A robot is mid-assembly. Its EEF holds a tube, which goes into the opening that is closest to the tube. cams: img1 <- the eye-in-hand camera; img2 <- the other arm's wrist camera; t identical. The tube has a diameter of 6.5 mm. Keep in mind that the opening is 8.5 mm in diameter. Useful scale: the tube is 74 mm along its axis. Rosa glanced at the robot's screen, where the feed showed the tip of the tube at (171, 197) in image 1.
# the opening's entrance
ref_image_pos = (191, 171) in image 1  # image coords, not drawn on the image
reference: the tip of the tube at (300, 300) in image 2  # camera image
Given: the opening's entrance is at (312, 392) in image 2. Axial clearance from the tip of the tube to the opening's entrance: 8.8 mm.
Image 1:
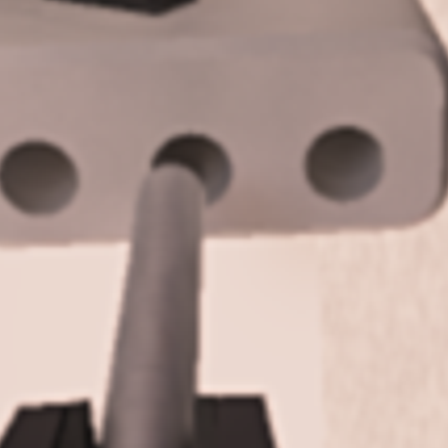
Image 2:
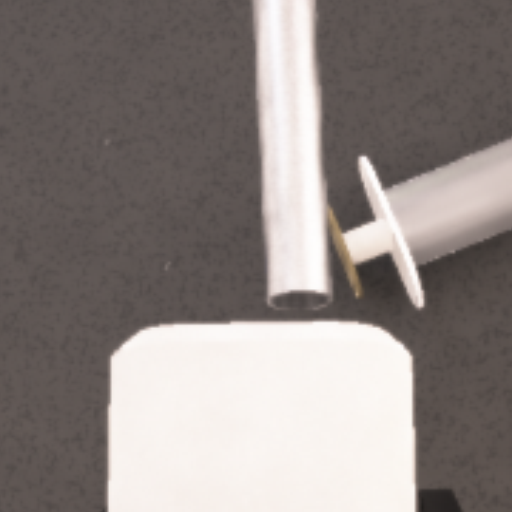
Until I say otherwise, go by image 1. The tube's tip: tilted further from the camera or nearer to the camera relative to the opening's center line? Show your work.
Tip at (171, 197)
30 mm back along its center line: (158, 336)
If it were straight, that would be at (158, 351)
The difference has a component of 15.0 px nearer to the camera
At about 11.41 px/mm, that's 15.0 / 11.41 = 1.3 mm
Its tail end leans asin(1.3 / 30) = 2° that way, so its tip points further from the camera
Final answer: Further
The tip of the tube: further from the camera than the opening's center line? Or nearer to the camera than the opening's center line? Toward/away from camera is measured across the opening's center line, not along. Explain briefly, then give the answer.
Image 1: tip at (171, 197), opening at (191, 171)
Image 2: tip at (300, 300), opening at (312, 392)
Let g be the gap along the axis, d the offset away from image 1's camera, and s the offset to the right in image 1
s ≈ -1.8 mm
In image 1 it looks 2.5 mm out along the axis: 0.37 g + 0.93 d + 0.02 s = 2.5
In image 2 it looks 8.9 mm out along the axis: 0.98 g + 0.04 d - 0.2 s = 8.9
Solving: g = 8.7 mm, d = -0.8 mm
Final answer: Nearer
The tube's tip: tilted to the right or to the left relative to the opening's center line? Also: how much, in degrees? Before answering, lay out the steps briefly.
Tip at (171, 197)
30 mm back along its center line: (158, 336)
If it were straight, that would be at (158, 351)
The difference has a component of 1.2 px to the left
At about 13.18 px/mm, that's 1.2 / 13.18 = 0.1 mm
Its tail end leans asin(0.1 / 30) = 0° that way
Final answer: 0°
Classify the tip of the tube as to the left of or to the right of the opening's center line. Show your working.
Tip at (171, 197), opening at (191, 171)
Gap along the axis ≈ 8.8 mm
Pushed straight in, it lands at (174, 163)
Its miss has a component of 17.6 px to the left
Scale that way ≈ 9.72 px/mm
Offset = 17.6 / 9.72 = 1.8 mm
Final answer: Left
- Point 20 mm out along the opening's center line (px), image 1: (186, 255)
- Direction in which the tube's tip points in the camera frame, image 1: [-0.03, -0.45, 0.89]
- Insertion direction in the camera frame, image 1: [-0.03, -0.49, 0.87]
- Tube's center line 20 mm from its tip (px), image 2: (289, 107)
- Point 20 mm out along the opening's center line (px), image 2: (310, 197)
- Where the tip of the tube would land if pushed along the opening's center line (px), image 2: (300, 389)
